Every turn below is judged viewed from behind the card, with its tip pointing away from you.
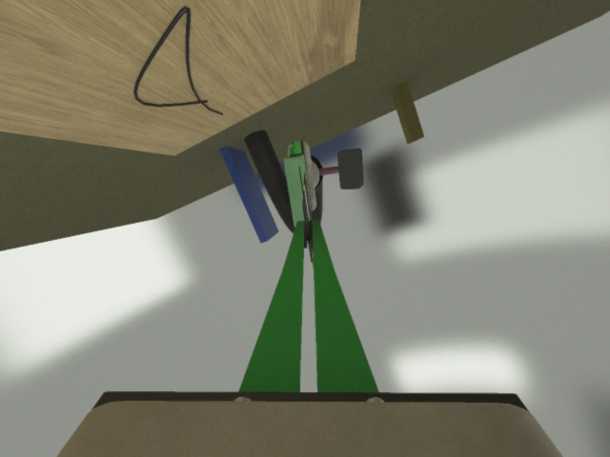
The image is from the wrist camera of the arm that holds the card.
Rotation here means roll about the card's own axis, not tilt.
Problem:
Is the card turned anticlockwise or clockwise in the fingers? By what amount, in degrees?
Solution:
7° anticlockwise
